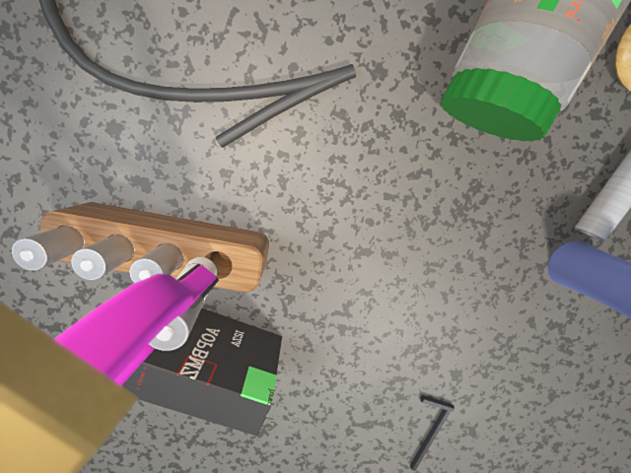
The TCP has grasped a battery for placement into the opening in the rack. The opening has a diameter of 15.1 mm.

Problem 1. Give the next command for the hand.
Tilt the battery's tail end 6° left, pivoting on its tip. Shift the battery 4 mm right and 1 mm down in the image. Then push it straight in.
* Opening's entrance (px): [217, 265]
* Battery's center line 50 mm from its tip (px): [165, 332]
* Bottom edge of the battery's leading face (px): [203, 284]
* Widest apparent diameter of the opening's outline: 30 px
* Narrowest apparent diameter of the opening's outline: 27 px
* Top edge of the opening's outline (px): [216, 251]
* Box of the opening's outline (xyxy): [202, 251, 232, 279]
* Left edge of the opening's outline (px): [202, 265]
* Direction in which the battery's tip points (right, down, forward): [-0.11, -0.29, 0.95]
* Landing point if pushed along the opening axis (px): [208, 263]
